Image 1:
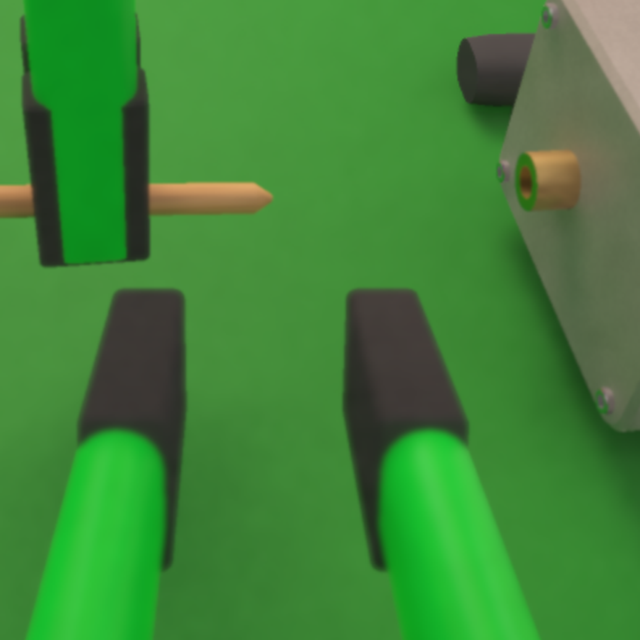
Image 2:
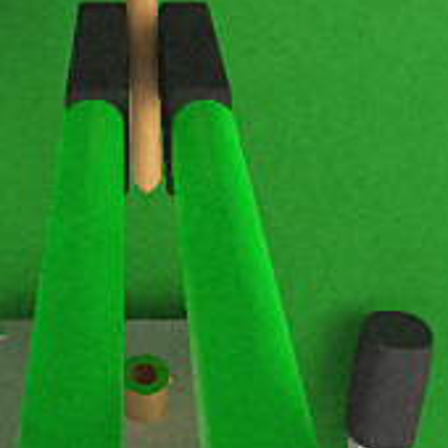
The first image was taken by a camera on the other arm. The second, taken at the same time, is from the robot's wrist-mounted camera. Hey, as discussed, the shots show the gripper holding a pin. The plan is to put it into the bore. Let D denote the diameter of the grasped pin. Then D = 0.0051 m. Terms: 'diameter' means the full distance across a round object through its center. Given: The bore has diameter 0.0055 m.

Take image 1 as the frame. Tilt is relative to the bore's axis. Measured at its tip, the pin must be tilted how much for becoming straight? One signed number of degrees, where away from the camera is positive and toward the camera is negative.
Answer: -6°

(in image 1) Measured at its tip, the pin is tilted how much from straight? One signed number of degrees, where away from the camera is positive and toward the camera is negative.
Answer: +6°
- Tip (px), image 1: (271, 198)
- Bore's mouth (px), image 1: (525, 182)
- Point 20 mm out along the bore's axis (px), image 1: (411, 189)
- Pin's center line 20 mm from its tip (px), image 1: (150, 199)
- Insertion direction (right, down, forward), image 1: [0.99, -0.07, 0.14]
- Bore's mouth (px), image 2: (144, 374)
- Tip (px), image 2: (147, 190)
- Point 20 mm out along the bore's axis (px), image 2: (145, 294)
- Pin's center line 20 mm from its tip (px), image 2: (144, 101)
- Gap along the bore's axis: 44 mm
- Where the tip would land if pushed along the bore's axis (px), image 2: (145, 373)
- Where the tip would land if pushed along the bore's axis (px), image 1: (525, 181)
